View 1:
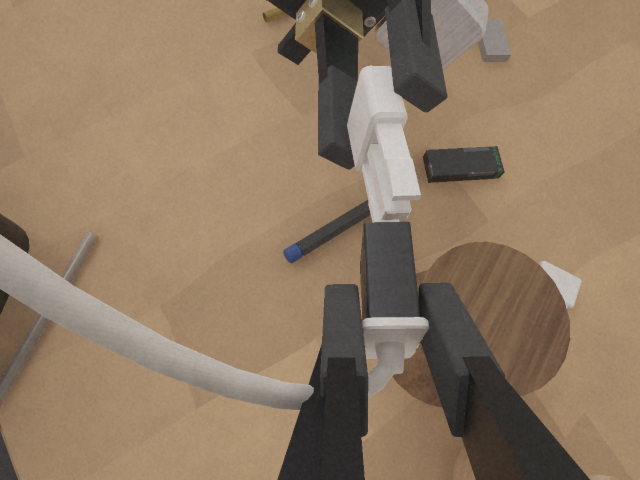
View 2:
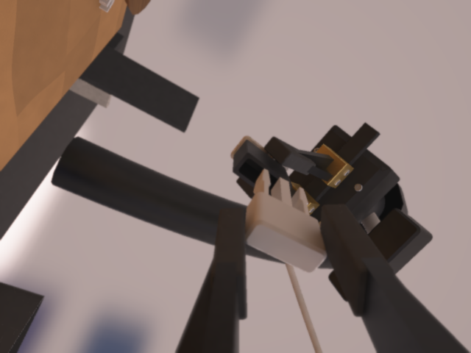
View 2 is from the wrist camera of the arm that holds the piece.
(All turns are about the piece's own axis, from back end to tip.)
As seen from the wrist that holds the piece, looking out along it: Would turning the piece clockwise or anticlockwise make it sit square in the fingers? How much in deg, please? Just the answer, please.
anticlockwise, 30°
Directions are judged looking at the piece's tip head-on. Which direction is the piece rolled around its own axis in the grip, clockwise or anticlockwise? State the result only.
anticlockwise
